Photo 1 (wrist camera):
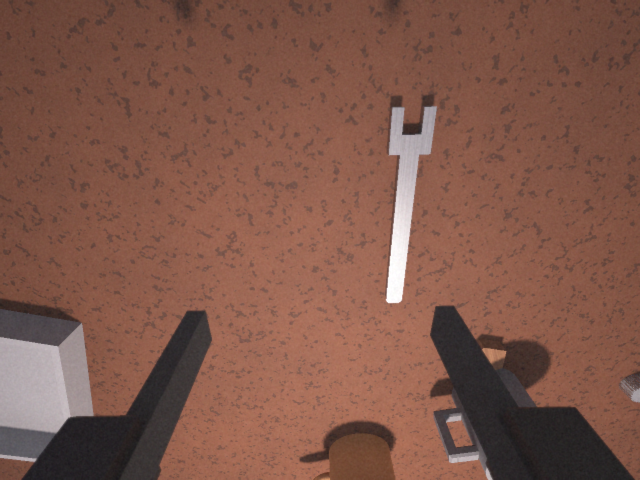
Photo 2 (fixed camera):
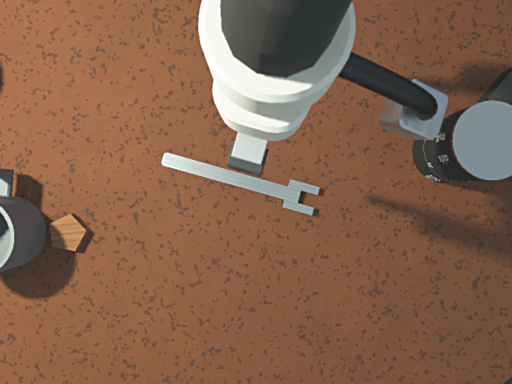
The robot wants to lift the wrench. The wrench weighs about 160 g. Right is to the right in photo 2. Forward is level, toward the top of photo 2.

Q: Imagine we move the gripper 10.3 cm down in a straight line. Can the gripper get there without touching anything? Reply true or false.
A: true
